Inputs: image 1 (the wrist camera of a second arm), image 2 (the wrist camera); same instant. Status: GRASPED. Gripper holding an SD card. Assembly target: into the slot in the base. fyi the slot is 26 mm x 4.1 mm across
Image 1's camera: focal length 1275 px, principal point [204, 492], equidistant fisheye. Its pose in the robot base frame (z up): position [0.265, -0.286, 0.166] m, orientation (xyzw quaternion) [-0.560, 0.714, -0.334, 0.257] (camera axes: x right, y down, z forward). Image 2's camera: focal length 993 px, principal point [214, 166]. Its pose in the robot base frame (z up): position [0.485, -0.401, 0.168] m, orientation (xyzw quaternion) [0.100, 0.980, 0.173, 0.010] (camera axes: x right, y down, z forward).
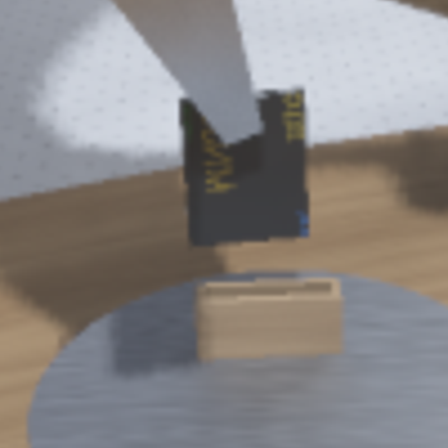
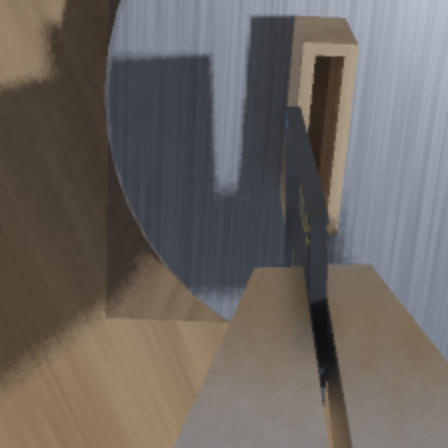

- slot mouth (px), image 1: [267, 290]
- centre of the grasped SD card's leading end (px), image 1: [249, 240]
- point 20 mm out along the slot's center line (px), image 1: [263, 202]
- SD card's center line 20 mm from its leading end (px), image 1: [244, 150]
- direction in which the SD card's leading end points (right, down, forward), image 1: [0.06, 0.76, 0.64]
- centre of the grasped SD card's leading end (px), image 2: [292, 188]
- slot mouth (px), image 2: [321, 142]
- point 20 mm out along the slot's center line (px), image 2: [338, 204]
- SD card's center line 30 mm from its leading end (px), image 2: [315, 306]
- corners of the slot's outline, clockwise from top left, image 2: [315, 55], [344, 56], [326, 224], [299, 223]
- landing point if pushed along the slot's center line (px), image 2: [287, 161]
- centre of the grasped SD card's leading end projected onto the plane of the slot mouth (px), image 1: [251, 279]
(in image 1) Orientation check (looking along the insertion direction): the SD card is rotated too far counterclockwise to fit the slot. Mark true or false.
True
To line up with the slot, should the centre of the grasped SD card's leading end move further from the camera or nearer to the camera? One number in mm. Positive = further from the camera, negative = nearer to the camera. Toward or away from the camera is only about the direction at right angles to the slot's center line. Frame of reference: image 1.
-4.6
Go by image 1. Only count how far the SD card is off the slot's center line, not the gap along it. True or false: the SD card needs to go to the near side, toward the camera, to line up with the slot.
True
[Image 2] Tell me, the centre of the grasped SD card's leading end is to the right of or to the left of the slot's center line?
left
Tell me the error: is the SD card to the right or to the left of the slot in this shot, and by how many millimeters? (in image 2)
To the left, 5.4 millimeters
